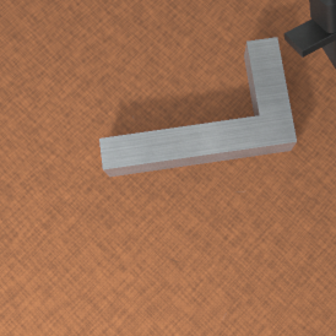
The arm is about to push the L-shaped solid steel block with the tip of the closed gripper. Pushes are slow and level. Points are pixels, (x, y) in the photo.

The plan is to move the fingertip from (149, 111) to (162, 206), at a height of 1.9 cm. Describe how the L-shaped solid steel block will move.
It slides, and turns counterclockwise by about 35° (seen from above).
